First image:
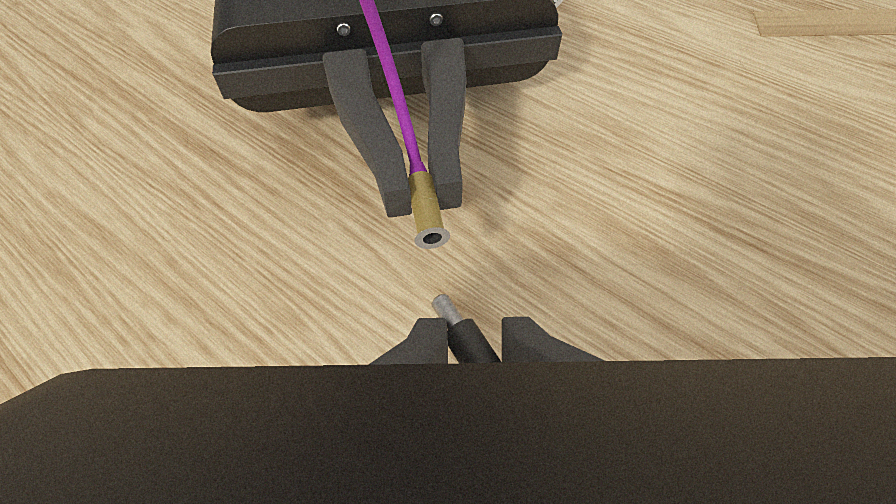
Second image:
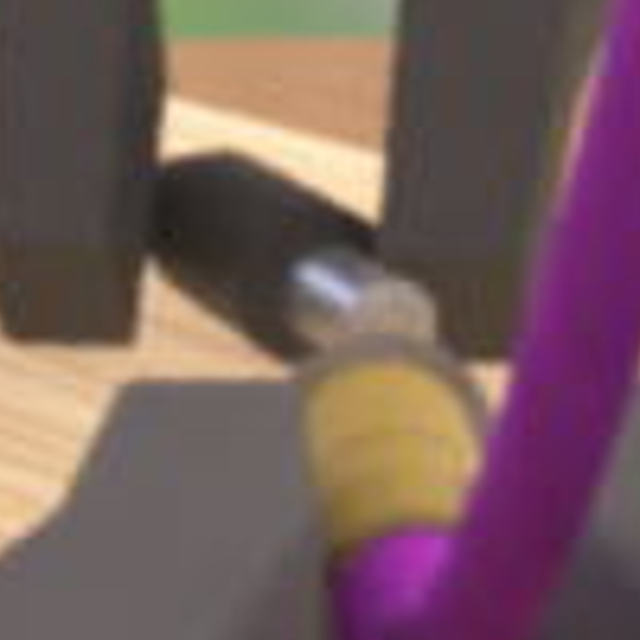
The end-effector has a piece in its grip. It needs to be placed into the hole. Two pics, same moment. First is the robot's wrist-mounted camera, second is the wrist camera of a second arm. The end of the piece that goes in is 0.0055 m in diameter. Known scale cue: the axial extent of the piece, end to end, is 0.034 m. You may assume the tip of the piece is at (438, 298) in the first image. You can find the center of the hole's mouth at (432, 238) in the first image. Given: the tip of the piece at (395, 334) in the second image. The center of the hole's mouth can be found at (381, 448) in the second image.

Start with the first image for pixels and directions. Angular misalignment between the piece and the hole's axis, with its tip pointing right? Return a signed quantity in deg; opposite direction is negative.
-19
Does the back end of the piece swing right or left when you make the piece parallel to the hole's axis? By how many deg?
left, 19°
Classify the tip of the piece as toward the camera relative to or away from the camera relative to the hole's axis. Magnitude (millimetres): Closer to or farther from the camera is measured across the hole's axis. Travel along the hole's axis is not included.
toward, 0.5 mm
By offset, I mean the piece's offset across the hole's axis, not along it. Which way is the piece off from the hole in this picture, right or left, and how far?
Left, 1.9 mm
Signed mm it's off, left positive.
1.9 mm
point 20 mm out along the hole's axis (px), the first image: (444, 295)
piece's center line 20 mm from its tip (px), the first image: (476, 356)
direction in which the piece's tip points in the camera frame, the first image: [-0.50, -0.72, 0.48]
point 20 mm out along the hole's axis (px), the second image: (358, 343)
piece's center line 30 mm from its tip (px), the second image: (203, 216)
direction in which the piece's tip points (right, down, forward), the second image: [0.33, 0.13, -0.94]
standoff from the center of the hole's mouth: 20.6 mm
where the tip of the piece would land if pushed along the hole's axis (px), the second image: (423, 441)
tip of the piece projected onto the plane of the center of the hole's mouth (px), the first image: (426, 238)
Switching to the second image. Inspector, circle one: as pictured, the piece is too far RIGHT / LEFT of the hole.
Right
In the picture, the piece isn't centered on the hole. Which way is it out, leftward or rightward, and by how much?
Rightward, 2.0 mm
